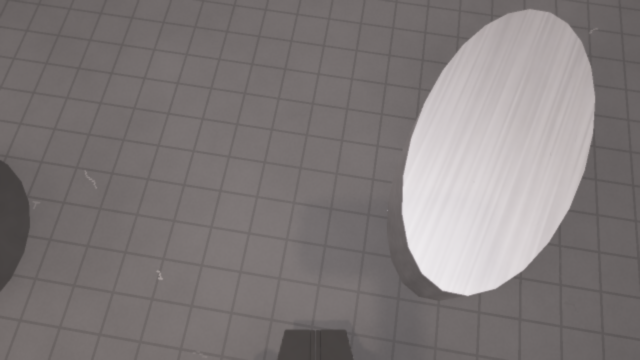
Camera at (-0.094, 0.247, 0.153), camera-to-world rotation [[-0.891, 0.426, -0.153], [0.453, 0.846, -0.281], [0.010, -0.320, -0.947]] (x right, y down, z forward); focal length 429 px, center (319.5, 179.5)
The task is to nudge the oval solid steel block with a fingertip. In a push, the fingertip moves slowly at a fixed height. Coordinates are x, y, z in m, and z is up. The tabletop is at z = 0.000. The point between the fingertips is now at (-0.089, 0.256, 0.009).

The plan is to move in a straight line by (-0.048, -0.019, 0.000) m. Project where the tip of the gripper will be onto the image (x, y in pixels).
(416, 235)

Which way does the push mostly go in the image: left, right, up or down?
up

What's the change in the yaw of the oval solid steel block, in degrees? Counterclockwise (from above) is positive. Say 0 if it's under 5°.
0
